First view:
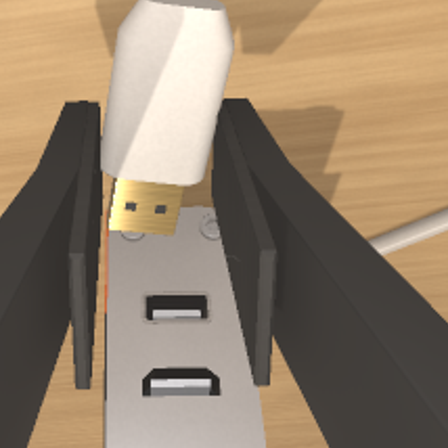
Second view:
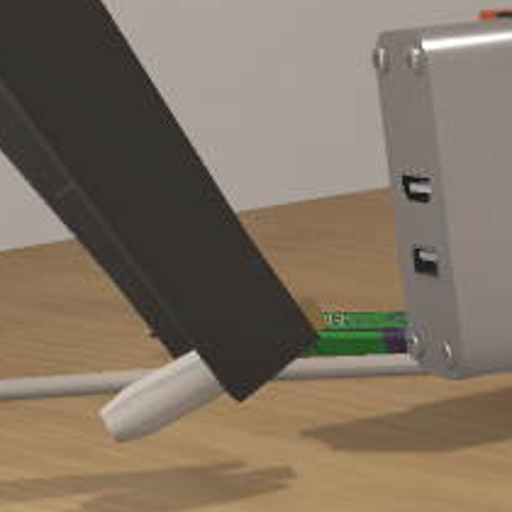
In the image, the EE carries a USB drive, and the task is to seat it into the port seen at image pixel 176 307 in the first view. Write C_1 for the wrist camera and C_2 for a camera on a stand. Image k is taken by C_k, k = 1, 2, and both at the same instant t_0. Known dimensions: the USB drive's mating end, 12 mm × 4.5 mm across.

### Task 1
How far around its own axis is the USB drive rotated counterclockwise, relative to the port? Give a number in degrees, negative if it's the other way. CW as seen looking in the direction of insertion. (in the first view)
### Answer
0
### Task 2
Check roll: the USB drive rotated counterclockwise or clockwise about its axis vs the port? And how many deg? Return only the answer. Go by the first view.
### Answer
0°
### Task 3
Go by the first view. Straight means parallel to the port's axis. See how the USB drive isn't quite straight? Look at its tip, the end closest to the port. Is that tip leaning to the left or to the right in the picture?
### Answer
Left
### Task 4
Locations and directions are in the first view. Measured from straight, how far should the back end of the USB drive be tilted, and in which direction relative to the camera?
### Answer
23°, toward the camera
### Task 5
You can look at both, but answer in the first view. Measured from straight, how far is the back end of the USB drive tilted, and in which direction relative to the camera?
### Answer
23°, away from the camera
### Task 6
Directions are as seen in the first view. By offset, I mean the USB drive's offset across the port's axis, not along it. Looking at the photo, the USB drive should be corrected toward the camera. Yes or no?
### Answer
Yes
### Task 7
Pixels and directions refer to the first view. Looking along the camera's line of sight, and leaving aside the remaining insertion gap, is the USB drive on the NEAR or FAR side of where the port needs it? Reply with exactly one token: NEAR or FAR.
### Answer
FAR
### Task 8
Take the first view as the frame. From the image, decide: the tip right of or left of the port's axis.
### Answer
Left
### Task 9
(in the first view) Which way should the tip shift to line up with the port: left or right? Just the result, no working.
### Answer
Right
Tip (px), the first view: (140, 225)
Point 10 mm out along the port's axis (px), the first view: (178, 285)
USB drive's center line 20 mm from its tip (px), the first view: (158, 131)
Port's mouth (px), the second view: (425, 262)
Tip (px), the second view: (318, 310)
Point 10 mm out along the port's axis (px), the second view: (376, 269)
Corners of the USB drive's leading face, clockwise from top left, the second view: (307, 295), (318, 304), (330, 325), (318, 315)
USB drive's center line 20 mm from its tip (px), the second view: (223, 363)
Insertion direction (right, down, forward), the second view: [0.86, -0.18, 0.47]
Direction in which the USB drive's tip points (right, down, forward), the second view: [0.84, -0.50, 0.21]
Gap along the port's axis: 25 mm
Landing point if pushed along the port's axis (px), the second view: (442, 289)
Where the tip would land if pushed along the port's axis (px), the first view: (140, 284)
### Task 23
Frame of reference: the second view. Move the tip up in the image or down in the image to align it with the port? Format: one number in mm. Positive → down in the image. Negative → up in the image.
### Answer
-6
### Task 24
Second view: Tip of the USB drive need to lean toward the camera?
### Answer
No
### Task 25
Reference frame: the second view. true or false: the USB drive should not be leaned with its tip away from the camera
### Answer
false
